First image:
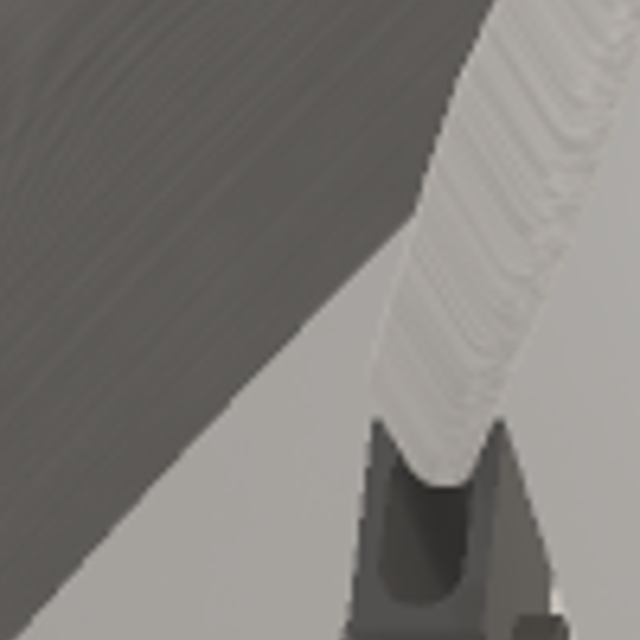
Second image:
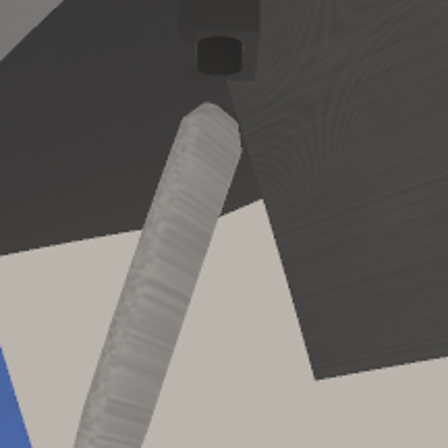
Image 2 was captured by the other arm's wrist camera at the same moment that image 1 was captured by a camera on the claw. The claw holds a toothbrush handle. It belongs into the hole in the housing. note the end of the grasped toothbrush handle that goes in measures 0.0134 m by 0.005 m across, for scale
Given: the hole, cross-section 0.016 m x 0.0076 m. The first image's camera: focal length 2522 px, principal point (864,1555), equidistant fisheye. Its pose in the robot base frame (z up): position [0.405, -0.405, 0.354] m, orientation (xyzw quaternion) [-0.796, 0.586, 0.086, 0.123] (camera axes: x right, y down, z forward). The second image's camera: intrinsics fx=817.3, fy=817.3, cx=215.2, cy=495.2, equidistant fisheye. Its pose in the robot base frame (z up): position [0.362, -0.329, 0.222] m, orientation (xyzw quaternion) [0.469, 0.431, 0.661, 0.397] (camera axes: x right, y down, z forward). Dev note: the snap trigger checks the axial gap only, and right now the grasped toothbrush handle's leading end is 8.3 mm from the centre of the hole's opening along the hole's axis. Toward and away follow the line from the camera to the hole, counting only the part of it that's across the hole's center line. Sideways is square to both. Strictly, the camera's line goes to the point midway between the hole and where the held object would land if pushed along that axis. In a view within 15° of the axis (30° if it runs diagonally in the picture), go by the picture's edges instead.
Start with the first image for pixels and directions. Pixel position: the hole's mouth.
(426,522)
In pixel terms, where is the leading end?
(412,437)
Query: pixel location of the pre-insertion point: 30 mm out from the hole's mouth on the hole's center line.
(360,368)
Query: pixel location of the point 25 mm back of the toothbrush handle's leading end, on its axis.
(458,312)
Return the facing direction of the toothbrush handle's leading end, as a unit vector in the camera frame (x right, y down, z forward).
[-0.30, -0.04, 0.95]
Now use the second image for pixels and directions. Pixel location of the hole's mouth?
(219,56)
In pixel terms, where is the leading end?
(220,114)
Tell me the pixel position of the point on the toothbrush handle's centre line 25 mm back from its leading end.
(170,256)
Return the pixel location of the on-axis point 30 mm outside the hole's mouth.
(218,238)
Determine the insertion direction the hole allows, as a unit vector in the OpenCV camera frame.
[0.01, -0.99, -0.12]
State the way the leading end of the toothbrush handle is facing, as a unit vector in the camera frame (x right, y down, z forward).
[0.31, -0.95, -0.09]
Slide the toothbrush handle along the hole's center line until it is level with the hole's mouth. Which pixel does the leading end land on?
(220,67)
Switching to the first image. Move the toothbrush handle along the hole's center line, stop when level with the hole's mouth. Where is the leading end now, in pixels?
(429,477)
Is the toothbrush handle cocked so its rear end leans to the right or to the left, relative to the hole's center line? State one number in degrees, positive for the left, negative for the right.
-15
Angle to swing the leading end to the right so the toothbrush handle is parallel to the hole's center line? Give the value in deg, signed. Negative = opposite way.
15
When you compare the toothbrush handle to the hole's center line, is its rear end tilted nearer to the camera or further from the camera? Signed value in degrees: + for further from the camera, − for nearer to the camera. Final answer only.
-9
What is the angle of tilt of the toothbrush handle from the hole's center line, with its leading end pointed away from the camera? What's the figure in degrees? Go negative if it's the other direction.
9
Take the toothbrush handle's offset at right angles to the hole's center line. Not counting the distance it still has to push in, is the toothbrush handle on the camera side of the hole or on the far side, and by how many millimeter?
On the far side, 4 mm.
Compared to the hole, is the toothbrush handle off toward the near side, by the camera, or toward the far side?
Toward the far side, 4 mm.
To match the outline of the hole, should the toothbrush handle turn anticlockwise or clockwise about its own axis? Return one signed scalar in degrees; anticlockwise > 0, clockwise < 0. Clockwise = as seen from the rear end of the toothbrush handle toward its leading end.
-35
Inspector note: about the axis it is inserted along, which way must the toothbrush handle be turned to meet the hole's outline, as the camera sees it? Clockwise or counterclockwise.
clockwise
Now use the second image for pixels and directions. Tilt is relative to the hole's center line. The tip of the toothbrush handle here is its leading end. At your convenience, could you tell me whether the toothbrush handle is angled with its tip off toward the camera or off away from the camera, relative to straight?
Away
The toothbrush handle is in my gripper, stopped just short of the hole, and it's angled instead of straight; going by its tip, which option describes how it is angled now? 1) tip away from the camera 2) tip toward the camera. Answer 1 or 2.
1
